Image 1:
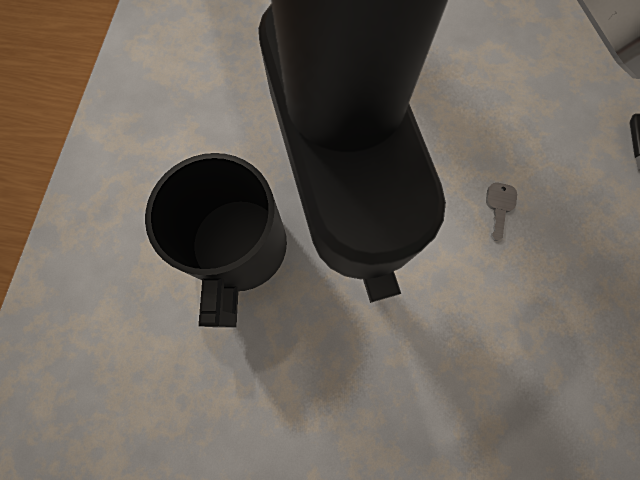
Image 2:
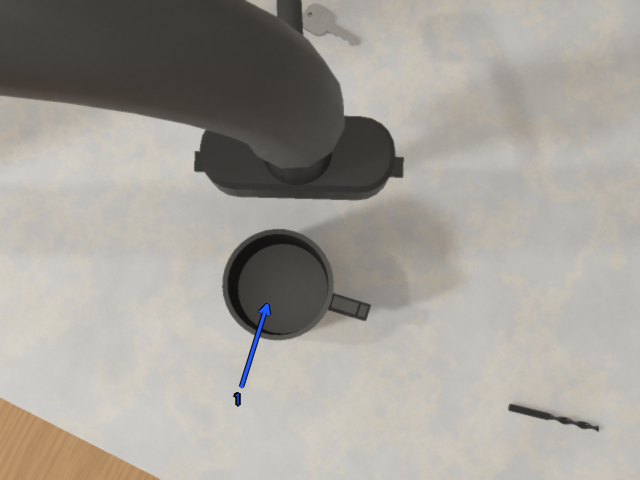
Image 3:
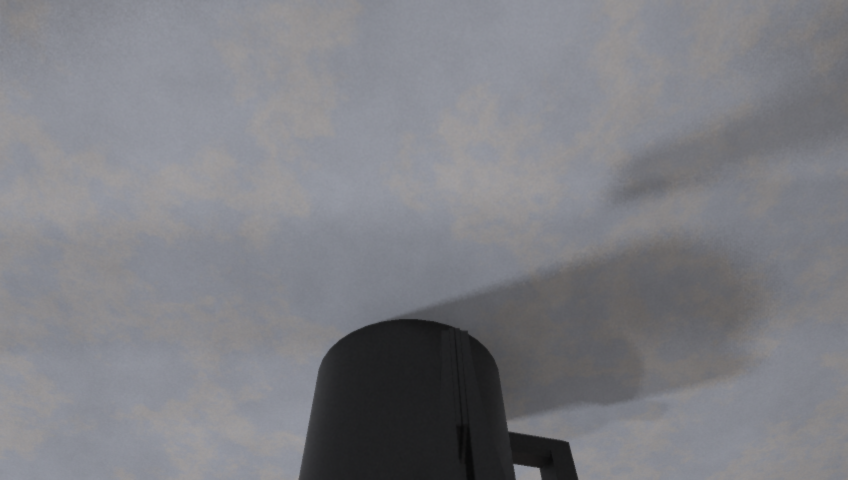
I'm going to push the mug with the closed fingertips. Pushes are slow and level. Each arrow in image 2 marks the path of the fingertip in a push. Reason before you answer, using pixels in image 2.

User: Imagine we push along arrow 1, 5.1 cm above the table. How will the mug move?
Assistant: Center of mass: [288, 289]
Path: [241, 386] to [266, 305]
Looking along the push, its line passes 1.1 cm left of the center of mass.
Pushing on the left turns it clockwise.
Answer: It slides, and turns clockwise by about 10° (seen from above).
